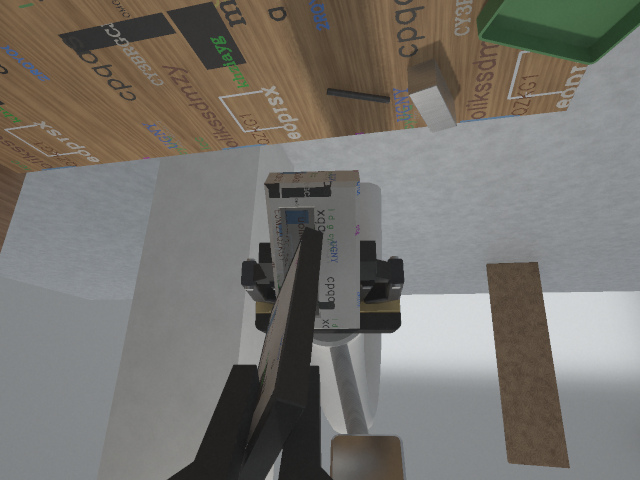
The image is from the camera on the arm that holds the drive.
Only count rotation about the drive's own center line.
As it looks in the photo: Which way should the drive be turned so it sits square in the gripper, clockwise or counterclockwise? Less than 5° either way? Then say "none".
counterclockwise

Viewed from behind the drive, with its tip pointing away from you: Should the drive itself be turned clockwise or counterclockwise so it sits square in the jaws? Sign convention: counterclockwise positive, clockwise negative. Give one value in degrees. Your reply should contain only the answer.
23
